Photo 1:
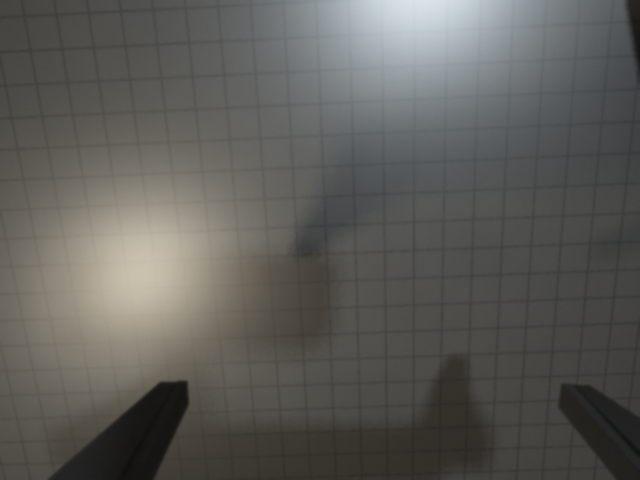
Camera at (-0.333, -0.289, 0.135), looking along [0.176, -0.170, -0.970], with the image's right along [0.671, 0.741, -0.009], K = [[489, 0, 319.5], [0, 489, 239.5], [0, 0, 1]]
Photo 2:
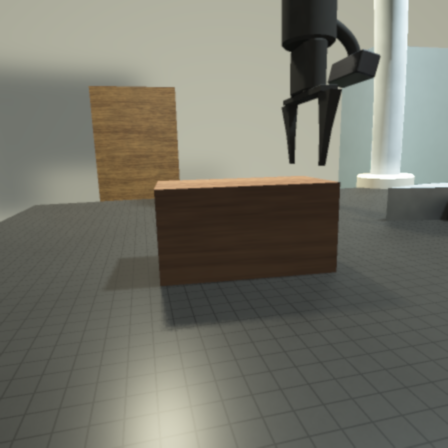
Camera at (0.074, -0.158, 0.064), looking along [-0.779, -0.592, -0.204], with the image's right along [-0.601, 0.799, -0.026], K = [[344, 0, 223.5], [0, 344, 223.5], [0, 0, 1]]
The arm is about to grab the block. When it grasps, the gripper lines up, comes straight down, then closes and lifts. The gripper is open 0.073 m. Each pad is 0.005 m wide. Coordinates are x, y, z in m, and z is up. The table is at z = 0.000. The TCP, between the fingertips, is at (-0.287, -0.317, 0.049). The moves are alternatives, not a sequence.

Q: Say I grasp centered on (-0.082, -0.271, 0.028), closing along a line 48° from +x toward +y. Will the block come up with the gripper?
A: Yes

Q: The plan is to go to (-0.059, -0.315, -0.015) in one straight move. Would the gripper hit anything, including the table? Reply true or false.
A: true

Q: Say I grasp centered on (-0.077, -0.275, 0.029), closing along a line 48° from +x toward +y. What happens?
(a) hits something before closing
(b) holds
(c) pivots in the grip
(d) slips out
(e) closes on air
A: b

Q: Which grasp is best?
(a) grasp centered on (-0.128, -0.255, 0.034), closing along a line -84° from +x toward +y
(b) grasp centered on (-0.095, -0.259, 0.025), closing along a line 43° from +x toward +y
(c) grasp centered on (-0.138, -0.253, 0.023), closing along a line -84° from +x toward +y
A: (b)

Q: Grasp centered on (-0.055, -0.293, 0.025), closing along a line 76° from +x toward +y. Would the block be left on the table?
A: Yes.

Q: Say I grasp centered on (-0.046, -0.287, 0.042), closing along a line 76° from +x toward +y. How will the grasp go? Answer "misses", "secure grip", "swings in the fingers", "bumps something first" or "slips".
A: slips

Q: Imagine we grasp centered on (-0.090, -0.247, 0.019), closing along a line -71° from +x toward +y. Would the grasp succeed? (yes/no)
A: no

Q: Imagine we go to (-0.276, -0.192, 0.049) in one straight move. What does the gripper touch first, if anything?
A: Nothing

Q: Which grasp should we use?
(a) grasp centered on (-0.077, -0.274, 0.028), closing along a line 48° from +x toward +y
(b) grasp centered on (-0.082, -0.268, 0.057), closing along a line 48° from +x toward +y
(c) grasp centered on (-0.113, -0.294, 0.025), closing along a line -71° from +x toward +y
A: (a)

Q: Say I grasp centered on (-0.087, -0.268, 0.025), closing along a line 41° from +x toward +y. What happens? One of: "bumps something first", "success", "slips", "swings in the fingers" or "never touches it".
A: success

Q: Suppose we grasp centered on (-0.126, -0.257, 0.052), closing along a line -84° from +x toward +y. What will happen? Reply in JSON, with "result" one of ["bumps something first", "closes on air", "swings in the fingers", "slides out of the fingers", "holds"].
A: {"result": "closes on air"}
